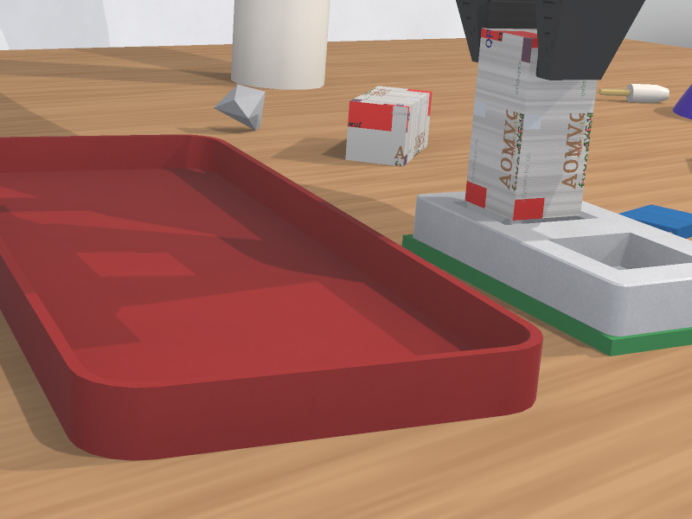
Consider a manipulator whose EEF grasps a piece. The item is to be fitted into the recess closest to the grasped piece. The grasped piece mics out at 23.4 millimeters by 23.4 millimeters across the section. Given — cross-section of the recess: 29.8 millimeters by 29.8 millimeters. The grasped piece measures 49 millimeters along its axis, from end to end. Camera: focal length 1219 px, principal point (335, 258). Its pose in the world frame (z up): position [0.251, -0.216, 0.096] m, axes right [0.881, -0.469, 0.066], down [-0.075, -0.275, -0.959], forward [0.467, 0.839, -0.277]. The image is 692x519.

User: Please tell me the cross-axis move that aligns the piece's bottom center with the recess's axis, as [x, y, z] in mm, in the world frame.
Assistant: [-0.2, 1.2, 0.0]
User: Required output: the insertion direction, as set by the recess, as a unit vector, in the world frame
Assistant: [0.00, 0.00, -1.00]
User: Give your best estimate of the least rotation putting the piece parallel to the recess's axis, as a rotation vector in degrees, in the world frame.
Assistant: [0, 0, 0]
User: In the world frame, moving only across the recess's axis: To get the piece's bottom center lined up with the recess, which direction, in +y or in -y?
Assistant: +y
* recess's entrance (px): (518, 207)
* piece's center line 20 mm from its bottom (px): (529, 138)
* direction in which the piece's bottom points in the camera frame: [-0.07, 0.96, 0.28]
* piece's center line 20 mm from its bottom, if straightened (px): (529, 138)
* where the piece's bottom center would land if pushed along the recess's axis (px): (521, 208)
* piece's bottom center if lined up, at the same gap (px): (518, 206)
